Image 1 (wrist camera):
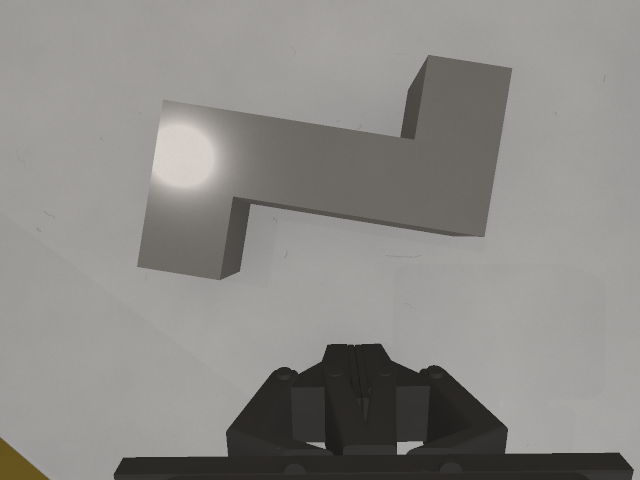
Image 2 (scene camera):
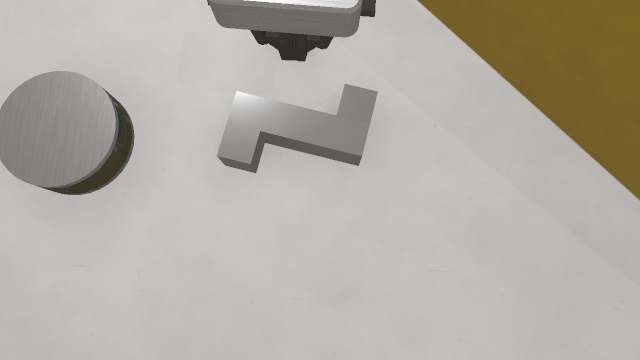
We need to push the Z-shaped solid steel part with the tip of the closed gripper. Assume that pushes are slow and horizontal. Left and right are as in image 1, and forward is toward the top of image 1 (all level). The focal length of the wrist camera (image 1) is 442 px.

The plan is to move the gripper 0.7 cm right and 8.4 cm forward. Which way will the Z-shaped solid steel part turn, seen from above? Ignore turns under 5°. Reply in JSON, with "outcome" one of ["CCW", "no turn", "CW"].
{"outcome": "CCW"}
